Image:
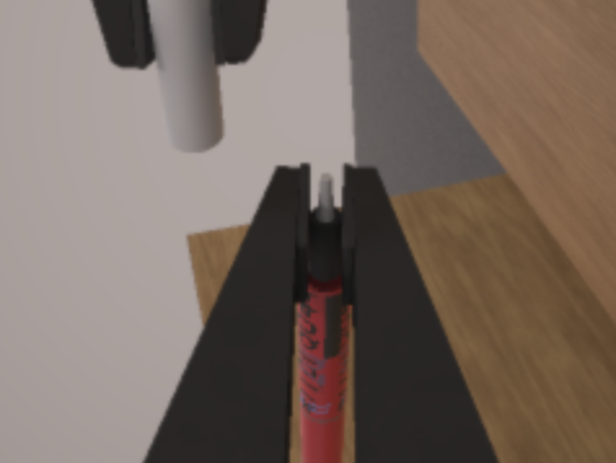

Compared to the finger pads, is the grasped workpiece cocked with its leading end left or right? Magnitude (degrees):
left, 4°

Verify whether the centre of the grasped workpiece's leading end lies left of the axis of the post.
yes

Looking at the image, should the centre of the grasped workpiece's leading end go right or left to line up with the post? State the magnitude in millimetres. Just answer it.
right, 24 mm

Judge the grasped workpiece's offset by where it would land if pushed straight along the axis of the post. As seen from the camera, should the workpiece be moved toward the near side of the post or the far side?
near

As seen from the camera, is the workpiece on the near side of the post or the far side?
far
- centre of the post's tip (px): (326, 176)
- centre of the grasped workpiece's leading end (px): (195, 134)
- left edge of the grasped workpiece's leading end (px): (167, 135)
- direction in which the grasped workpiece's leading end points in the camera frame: [-0.01, 0.76, 0.65]
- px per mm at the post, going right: 5.4
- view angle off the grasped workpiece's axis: 47°
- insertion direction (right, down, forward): [-0.01, 0.76, 0.65]
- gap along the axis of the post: 0 mm
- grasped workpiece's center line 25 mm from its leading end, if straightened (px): (183, 29)
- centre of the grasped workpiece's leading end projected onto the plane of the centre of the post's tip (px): (195, 134)
